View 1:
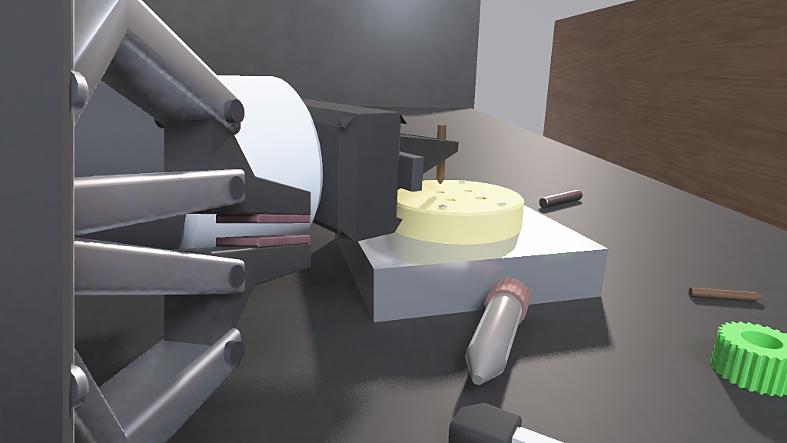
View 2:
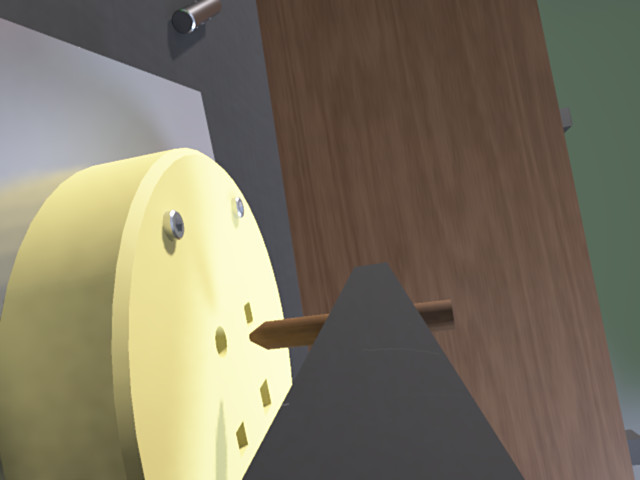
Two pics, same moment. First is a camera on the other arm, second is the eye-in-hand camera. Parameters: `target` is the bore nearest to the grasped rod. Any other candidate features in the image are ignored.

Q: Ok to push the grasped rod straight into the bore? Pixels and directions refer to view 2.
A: Yes. It's lined up and straight, so slide it straight in.
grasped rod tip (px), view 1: (440, 183)
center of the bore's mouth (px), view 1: (439, 192)
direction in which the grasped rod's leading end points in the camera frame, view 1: [0.00, 0.95, 0.32]
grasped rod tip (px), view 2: (250, 337)
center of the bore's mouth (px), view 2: (221, 342)
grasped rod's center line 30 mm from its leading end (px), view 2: (430, 317)
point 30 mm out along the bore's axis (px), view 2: (397, 316)
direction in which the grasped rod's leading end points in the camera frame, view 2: [-0.97, 0.14, 0.18]
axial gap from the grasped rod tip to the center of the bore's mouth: 5.1 mm
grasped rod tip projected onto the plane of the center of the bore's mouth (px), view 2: (221, 341)
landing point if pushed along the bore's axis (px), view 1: (439, 192)

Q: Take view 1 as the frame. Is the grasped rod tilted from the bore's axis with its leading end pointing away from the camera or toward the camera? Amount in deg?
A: away, 2°

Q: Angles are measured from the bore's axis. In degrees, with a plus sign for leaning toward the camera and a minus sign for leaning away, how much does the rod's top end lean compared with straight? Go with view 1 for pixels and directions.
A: +2°
